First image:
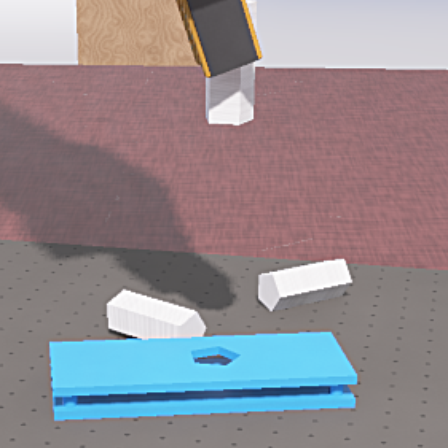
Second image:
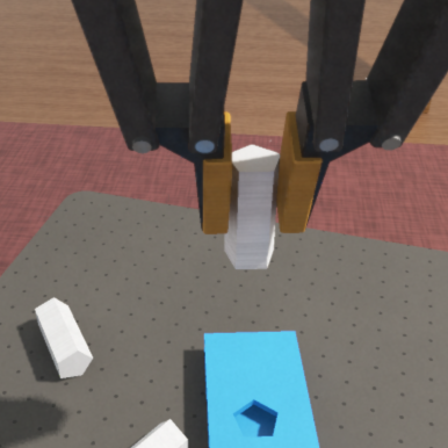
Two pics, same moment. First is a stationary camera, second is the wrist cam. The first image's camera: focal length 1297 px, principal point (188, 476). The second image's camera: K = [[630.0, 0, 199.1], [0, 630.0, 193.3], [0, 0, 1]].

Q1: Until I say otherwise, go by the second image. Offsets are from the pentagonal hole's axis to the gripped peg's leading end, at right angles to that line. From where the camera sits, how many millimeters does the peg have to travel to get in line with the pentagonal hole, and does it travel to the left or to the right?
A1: 6 mm, to the right
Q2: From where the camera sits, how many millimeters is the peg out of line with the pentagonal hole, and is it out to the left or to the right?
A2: 6 mm, to the left
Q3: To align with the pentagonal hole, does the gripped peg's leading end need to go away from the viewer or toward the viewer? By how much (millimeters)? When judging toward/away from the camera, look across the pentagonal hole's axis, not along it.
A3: 3 mm toward
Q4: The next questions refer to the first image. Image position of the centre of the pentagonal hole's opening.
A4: (214, 356)
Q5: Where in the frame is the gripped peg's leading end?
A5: (227, 119)
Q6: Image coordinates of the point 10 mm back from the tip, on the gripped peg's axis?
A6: (228, 87)
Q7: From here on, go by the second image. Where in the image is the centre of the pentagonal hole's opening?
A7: (256, 419)
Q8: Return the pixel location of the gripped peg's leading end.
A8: (249, 255)
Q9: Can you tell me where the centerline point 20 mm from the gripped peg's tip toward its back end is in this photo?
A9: (252, 204)
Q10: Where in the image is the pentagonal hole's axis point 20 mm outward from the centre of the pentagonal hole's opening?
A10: (258, 385)
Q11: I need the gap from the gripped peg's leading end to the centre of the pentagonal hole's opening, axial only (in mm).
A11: 80
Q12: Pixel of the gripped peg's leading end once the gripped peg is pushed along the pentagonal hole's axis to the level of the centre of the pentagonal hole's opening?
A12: (241, 411)
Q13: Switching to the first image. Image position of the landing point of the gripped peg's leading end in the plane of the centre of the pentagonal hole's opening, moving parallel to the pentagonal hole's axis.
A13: (222, 349)
